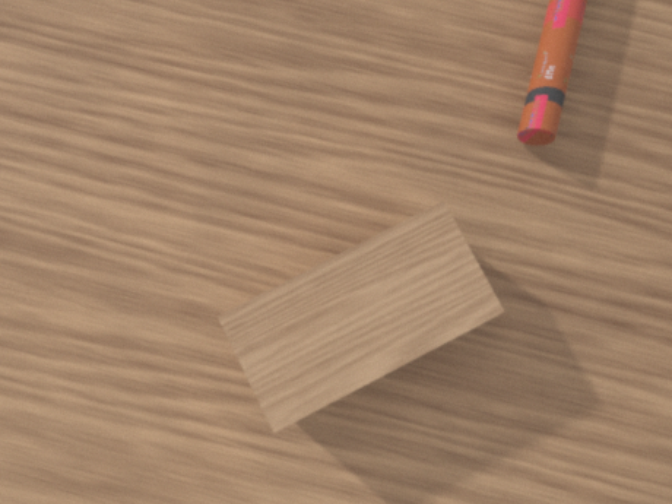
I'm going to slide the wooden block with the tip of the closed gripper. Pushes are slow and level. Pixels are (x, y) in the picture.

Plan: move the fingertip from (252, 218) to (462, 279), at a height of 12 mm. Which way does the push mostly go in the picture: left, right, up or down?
right

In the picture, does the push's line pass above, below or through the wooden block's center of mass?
Above it

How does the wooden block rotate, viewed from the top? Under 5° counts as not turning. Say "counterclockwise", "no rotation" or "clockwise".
clockwise
